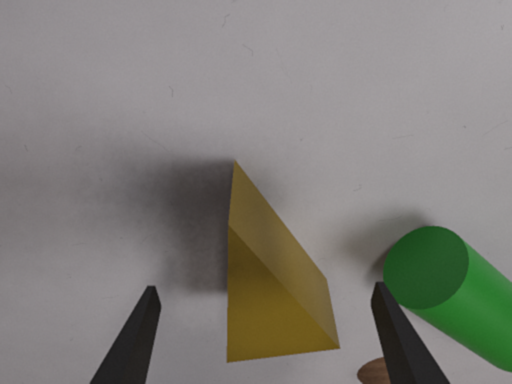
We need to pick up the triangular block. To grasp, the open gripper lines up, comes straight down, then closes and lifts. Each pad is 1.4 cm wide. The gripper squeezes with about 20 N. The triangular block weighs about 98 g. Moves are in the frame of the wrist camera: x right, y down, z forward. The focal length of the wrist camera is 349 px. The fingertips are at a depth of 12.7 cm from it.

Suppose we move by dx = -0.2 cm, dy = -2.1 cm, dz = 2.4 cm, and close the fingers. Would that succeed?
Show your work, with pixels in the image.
Open fingertips: (169, 229) and (349, 226)
Their height above the table: 1.9 cm
Way in: clear.
The fingers overlap it by 2.3 cm from their tips.
Width at the pads: 2.0 cm
Once gripped, the pads press on it about 20° from head-on.
Weight: about 98 g
Center of mass: (267, 283), 3.6 cm horizontally from the middle of where it's gripped
The pads can hold that.
Answer: Yes.
